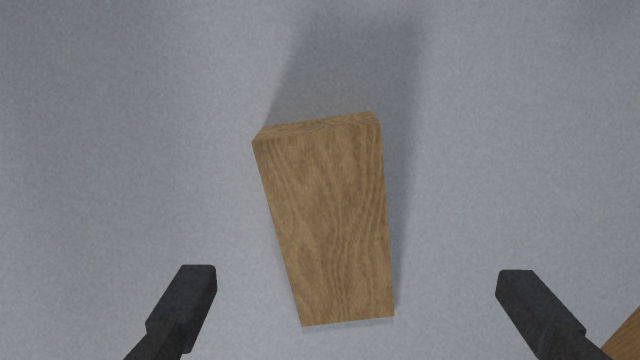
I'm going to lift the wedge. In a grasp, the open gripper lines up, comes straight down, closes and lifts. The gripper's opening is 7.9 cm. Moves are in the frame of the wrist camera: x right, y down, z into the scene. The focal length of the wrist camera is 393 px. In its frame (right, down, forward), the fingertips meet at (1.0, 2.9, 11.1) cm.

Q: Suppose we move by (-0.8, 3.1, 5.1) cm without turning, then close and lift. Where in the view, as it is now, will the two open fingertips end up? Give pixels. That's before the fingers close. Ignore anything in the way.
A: (230, 321) and (421, 324)

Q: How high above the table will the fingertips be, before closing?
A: 1.2 cm

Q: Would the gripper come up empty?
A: Yes

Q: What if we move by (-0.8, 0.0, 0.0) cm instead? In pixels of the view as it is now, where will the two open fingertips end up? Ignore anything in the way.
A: (190, 278) and (469, 283)

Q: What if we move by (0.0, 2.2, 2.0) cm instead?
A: (232, 328) and (469, 333)
